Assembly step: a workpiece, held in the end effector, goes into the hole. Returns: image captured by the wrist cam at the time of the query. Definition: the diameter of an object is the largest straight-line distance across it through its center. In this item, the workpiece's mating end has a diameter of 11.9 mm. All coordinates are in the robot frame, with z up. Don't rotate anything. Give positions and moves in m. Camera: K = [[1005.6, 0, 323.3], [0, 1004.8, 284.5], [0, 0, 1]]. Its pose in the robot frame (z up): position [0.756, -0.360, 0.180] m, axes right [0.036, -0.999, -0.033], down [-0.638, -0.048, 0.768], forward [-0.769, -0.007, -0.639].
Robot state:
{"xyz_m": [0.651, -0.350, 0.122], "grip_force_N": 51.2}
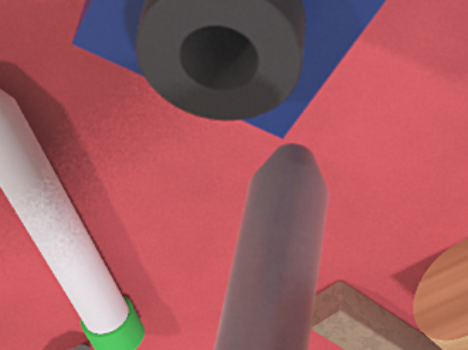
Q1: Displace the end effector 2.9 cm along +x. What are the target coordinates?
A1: [0.680, -0.350, 0.122]

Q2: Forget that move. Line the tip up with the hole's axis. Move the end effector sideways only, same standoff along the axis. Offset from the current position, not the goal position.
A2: [0.004, 0.013, 0.000]
